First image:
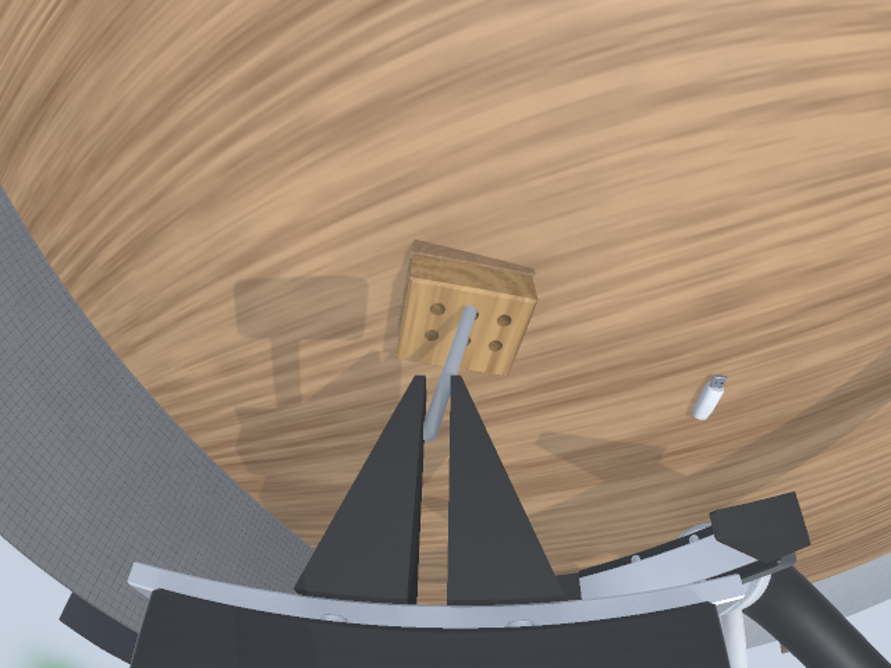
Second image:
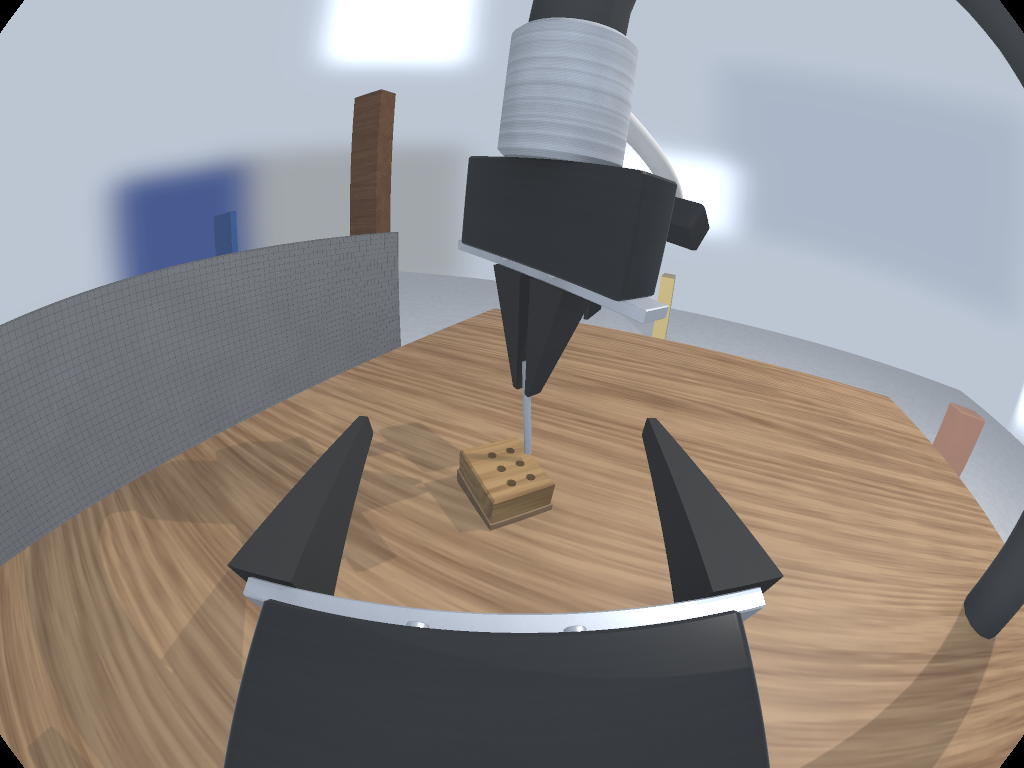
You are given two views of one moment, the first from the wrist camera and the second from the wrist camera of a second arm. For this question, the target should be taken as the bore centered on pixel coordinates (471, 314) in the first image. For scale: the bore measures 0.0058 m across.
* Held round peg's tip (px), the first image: (470, 310)
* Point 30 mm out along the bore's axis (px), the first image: (473, 368)
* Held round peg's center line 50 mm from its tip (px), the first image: (436, 411)
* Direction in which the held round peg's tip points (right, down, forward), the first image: [0.24, -0.61, 0.75]
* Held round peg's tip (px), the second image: (527, 452)
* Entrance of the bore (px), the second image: (520, 463)
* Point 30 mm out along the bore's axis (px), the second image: (526, 425)
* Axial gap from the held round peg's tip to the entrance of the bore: 5.7 mm
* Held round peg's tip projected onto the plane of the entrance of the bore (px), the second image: (526, 459)
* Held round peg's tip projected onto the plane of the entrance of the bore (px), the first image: (470, 301)
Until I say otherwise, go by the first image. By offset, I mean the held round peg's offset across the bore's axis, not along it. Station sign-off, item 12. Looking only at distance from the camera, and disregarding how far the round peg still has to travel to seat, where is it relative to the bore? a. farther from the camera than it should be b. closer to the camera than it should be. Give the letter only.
b
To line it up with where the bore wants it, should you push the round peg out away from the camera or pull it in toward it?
Push out
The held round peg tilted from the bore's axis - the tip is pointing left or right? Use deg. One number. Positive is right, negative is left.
13
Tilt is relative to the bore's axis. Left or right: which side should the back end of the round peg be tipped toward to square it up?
Right
